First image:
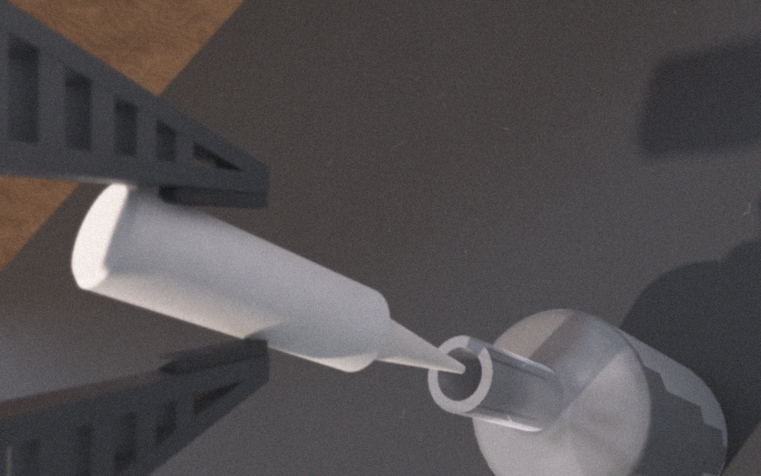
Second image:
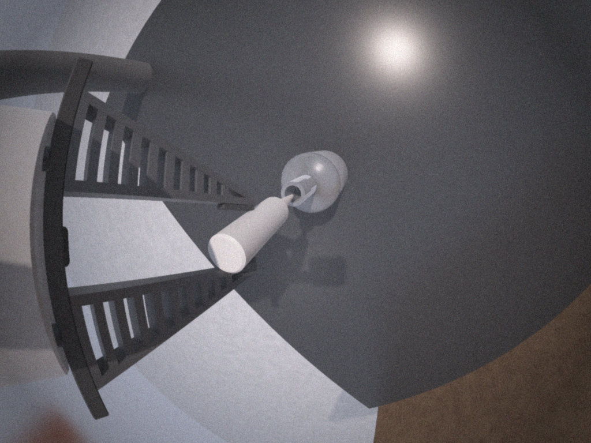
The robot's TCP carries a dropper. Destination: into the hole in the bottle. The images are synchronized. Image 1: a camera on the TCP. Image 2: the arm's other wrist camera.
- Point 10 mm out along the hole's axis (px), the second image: [288, 197]
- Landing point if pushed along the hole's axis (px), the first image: [462, 369]
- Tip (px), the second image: [292, 195]
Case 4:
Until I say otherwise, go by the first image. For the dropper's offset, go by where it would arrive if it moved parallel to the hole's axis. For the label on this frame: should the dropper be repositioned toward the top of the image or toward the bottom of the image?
Bottom
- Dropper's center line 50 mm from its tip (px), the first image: [302, 308]
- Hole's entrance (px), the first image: [459, 373]
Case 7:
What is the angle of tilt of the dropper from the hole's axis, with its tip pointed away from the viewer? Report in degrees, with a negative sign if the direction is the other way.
-2
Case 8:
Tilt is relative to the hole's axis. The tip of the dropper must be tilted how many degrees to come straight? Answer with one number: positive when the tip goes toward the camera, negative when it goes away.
-2°
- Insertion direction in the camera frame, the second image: [0.31, -0.31, 0.90]
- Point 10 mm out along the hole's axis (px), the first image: [433, 365]
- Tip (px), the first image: [461, 369]
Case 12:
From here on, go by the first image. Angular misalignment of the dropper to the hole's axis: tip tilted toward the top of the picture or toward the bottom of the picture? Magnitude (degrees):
Down, 2°
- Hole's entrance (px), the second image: [292, 194]
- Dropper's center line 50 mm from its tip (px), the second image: [264, 219]
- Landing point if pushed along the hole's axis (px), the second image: [292, 195]
